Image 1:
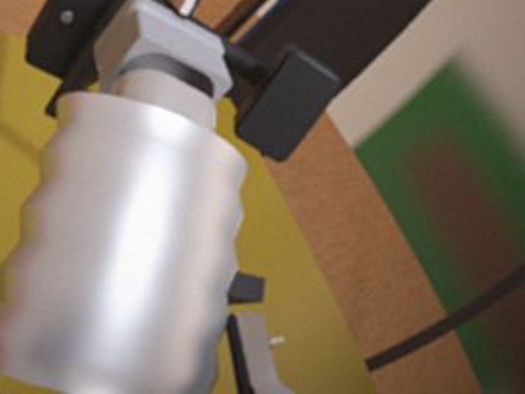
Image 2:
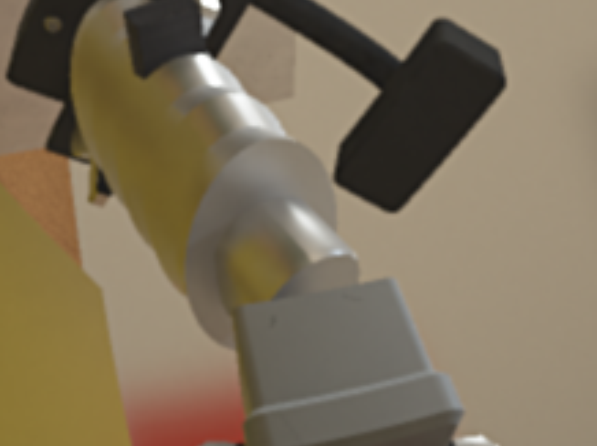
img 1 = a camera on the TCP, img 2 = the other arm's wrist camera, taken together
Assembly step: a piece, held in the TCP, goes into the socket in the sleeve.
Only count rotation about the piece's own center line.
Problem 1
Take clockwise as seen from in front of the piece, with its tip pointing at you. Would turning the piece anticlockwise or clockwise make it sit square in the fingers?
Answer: Clockwise
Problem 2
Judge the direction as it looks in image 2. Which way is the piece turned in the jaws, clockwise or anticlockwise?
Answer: Anticlockwise
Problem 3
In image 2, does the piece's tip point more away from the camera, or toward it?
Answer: Toward
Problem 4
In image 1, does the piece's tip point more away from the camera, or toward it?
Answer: Away
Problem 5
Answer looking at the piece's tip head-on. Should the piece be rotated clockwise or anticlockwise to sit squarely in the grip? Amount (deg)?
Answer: Clockwise, 29.2 degrees
